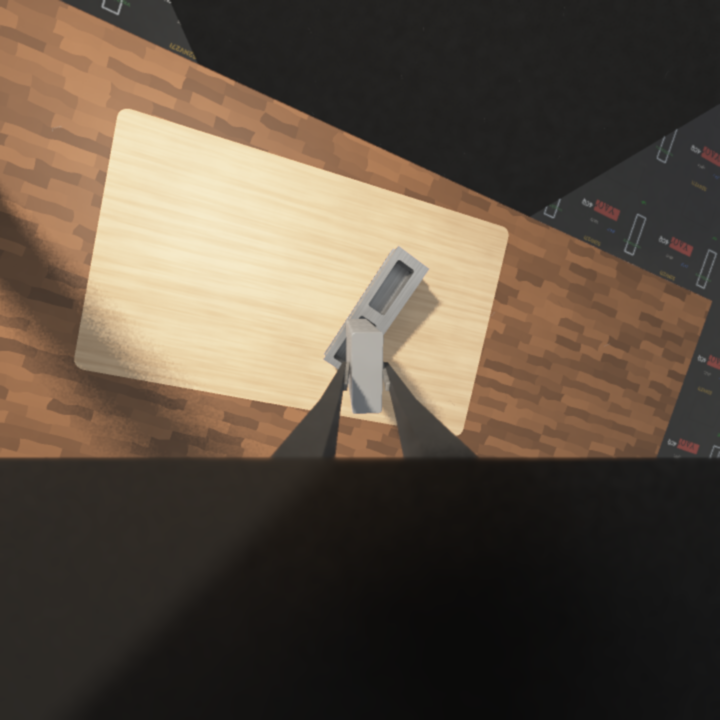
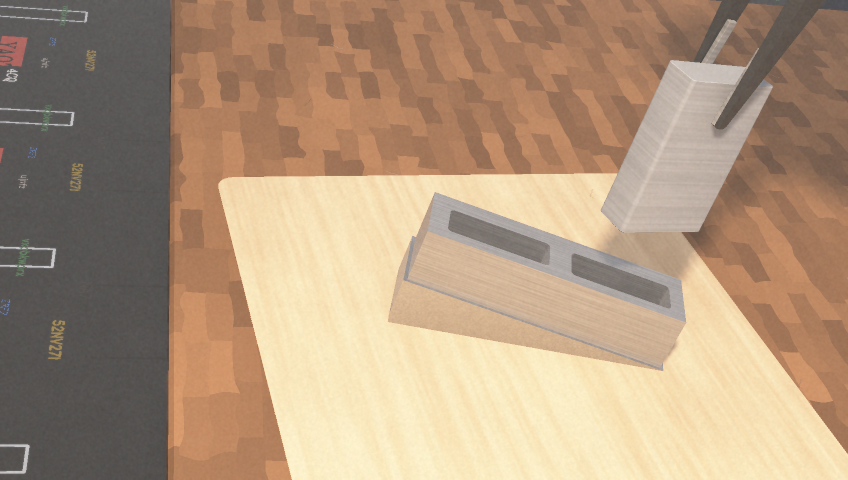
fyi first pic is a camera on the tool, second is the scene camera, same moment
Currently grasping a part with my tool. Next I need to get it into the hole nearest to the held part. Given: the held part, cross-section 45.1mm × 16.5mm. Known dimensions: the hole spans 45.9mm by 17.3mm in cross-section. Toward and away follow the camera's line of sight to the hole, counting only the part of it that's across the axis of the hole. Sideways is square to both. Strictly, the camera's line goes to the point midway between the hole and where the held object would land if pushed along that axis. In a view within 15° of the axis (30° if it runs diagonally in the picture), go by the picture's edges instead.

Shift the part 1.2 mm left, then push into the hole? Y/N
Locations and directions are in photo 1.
No. Tilt the part's tail end 3° left, pivoting on its tip. Turn it 34° clockwise, as seen from its tail end. Then make that move, and slide it straight in.
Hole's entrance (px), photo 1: (354, 341)
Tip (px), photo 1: (356, 348)
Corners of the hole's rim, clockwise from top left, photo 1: (361, 314), (377, 325), (348, 367), (332, 357)
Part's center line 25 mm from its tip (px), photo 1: (359, 355)
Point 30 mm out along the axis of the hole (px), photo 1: (355, 348)
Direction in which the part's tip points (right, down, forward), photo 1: [-0.09, -0.24, 0.97]
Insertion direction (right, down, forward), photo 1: [-0.03, -0.23, 0.97]
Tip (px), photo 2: (650, 221)
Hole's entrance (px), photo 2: (621, 280)
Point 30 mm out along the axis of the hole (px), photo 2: (650, 225)
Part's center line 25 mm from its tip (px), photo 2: (674, 170)
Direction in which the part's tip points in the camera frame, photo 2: [-0.32, 0.81, 0.48]
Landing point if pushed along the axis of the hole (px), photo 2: (619, 278)
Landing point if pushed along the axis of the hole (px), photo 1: (356, 341)
